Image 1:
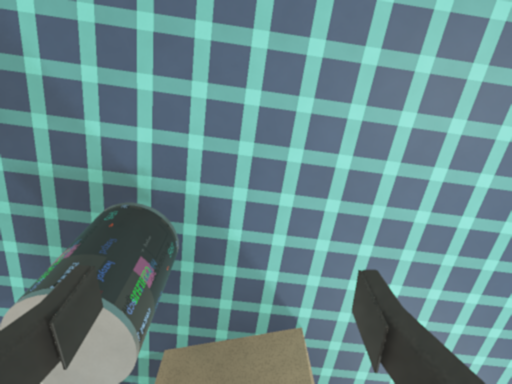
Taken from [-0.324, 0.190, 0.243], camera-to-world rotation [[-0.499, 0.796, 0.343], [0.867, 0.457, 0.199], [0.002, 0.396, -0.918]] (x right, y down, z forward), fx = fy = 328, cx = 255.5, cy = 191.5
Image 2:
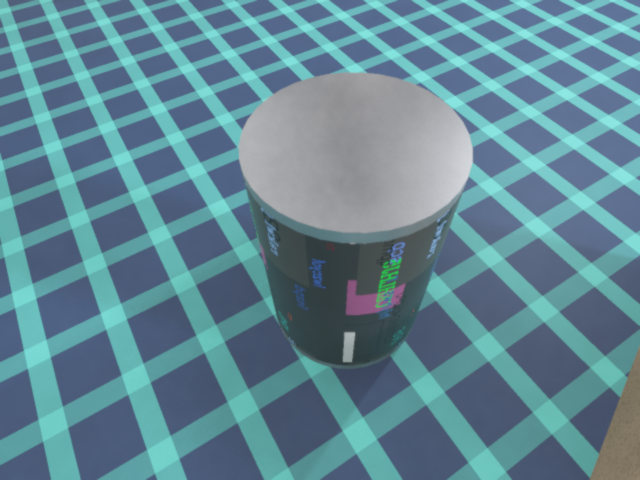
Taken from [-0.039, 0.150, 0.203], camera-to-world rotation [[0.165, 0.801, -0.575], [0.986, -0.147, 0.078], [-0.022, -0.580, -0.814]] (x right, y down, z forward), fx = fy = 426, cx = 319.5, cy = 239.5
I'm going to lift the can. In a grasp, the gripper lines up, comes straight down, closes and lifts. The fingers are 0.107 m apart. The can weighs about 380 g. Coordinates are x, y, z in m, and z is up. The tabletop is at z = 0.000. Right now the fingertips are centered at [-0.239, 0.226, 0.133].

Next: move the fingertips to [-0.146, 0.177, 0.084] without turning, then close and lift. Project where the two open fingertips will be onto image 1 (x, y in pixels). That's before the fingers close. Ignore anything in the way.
[8, 307] and [180, 309]

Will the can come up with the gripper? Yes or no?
Yes
